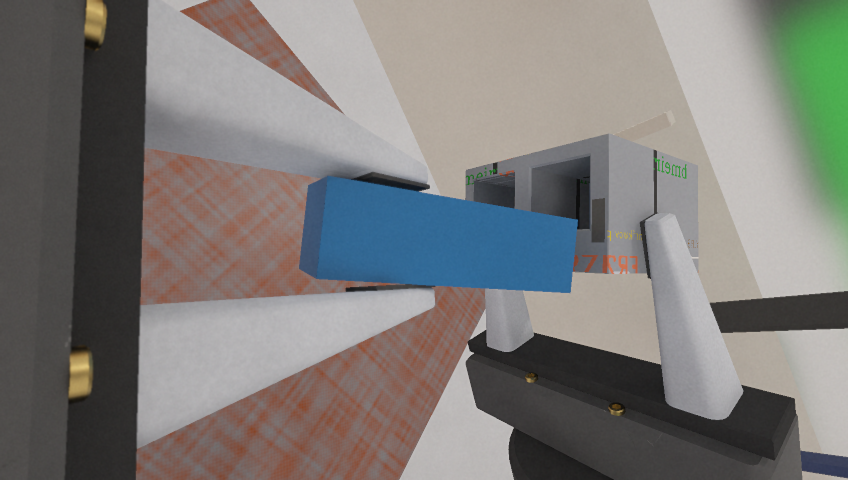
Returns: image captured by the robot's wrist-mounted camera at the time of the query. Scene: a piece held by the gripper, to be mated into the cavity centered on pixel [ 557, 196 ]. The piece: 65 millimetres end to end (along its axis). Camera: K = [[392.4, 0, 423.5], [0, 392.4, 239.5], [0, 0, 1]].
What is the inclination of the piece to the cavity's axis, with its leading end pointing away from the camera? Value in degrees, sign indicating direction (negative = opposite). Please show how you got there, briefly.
Leading end at (547, 254)
50 mm back along its center line: (379, 234)
If it were straight, that would be at (392, 248)
The difference has a component of 16.5 px away from the camera
At about 2.34 px/mm, that's 16.5 / 2.34 = 7.1 mm
Its rear end leans asin(7.1 / 50) = 8° that way, so its leading end points towards the camera
Answer: -8

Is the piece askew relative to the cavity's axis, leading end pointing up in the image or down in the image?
Down

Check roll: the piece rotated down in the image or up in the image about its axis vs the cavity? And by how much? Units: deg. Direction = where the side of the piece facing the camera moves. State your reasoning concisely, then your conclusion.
Across its leading end, its midline runs from (543, 288) to (550, 220)
Matched to the cavity, that would run from (545, 288) to (549, 220)
So it's rolled about 4° down in the image
Answer: Down, 4°

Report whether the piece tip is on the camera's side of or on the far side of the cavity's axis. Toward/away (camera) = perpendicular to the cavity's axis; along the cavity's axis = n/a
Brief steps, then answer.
Leading end at (547, 254), cavity at (557, 196)
Gap along the axis ≈ 6.1 mm
Pushed straight in, it lands at (560, 254)
Its miss has a component of 11.2 px towards the camera
Scale that way ≈ 2.93 px/mm
Offset = 11.2 / 2.93 = 3.8 mm
Answer: Camera's side

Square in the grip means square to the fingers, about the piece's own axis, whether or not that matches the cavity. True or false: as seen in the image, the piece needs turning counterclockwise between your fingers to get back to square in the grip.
True

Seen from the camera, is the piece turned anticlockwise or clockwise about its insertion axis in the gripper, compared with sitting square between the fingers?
Clockwise

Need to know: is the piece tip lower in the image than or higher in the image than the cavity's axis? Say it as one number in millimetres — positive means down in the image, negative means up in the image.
+16.7

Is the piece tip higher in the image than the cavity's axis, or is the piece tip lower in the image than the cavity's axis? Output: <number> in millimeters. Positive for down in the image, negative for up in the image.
+16.7

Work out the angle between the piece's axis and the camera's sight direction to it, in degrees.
45°

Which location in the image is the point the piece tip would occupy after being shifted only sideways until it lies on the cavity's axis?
(543, 193)
